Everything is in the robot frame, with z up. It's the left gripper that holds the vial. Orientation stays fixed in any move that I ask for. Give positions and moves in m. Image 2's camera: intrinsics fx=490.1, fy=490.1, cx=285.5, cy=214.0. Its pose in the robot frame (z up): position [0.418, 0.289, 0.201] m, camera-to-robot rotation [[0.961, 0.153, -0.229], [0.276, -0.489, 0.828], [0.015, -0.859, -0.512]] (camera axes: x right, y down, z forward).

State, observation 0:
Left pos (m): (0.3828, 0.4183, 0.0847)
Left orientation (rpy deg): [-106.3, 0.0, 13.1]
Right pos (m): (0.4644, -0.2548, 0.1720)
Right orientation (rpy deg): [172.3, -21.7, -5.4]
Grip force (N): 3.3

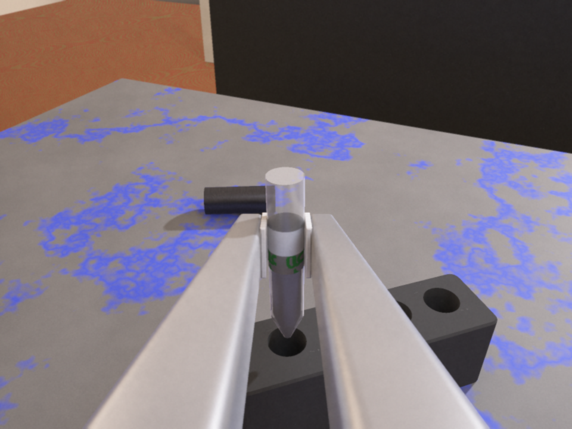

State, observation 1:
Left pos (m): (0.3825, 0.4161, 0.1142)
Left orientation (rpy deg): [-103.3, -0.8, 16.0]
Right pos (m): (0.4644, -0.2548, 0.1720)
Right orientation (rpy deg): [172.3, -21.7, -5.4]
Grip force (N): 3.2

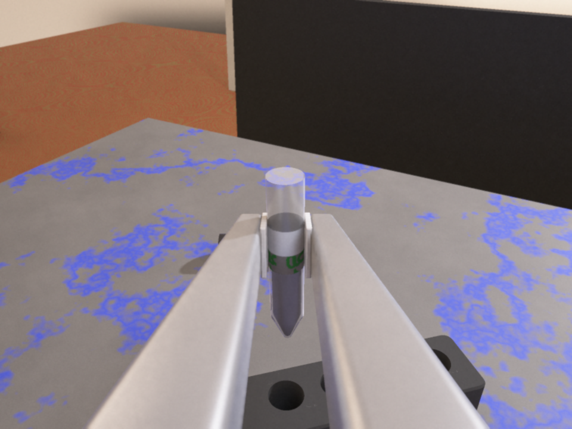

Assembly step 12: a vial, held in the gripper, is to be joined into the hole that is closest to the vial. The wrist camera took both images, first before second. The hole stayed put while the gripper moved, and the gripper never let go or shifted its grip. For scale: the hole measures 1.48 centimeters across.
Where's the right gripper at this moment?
(0.4644, -0.2548, 0.1720)
